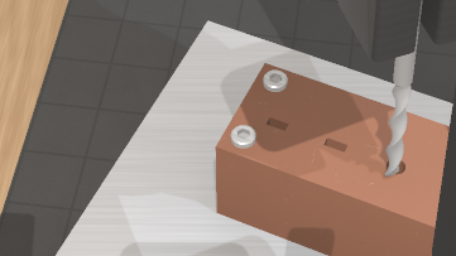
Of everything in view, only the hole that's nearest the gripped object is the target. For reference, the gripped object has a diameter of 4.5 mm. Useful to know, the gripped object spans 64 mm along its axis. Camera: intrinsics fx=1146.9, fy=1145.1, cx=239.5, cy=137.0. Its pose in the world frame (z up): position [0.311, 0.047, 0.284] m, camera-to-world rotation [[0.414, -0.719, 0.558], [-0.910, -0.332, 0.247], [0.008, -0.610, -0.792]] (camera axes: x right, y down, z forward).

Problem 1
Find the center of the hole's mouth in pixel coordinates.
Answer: (395, 166)
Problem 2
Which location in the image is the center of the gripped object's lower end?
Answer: (392, 171)
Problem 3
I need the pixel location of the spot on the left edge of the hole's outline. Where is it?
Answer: (386, 164)
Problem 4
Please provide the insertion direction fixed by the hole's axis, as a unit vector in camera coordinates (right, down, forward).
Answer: [-0.01, 0.61, 0.79]
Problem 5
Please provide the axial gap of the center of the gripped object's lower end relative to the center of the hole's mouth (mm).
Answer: 1.9 mm
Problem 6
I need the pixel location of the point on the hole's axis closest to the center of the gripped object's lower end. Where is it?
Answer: (396, 162)
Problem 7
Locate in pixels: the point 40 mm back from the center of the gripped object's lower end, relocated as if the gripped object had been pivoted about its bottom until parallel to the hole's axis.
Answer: (411, 69)
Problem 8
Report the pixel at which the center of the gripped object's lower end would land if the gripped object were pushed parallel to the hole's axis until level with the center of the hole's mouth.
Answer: (391, 175)
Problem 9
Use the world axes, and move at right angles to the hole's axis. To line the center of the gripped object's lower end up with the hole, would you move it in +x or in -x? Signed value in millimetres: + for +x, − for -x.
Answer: 3.3
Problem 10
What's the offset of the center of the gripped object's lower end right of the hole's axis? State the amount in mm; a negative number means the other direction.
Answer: -0.7
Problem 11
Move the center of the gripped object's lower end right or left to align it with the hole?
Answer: Right
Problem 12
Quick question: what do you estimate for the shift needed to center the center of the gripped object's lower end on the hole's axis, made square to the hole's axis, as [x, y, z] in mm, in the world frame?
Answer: [3.3, -0.1, 0.0]
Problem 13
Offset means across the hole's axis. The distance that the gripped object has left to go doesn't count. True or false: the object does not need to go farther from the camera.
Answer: False
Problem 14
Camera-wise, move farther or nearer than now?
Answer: Farther
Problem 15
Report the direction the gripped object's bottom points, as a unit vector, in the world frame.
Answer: [0.00, -0.05, -1.00]
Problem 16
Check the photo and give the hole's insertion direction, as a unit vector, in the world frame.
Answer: [0.00, 0.00, -1.00]
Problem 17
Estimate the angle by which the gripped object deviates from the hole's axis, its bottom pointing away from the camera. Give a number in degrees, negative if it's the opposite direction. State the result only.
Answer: -1
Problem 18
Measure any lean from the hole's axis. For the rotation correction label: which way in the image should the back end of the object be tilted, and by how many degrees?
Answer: Right, 3°
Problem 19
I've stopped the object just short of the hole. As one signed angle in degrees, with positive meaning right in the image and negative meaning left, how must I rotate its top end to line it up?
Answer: 3°
